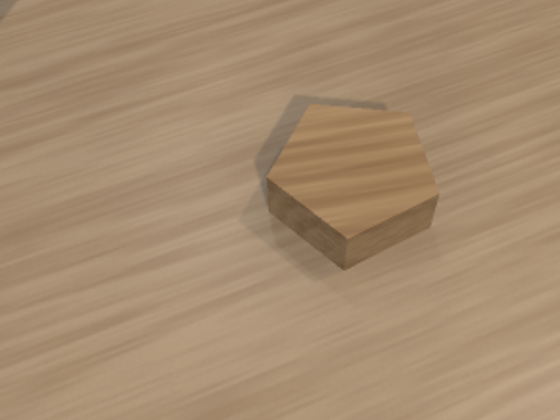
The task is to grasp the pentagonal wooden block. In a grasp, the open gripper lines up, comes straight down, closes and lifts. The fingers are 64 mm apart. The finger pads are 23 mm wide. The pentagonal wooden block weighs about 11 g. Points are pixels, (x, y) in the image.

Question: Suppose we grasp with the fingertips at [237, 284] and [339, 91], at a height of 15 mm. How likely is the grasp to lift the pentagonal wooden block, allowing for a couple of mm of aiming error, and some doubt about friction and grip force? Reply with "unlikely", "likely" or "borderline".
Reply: borderline
